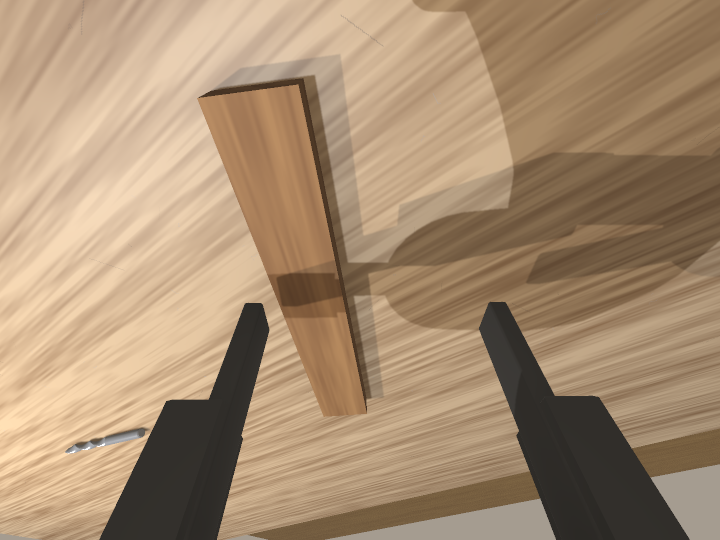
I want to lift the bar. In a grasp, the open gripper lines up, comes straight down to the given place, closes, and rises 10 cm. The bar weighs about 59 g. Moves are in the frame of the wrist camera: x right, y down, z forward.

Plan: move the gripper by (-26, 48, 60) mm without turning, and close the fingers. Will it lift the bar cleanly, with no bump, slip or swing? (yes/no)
yes
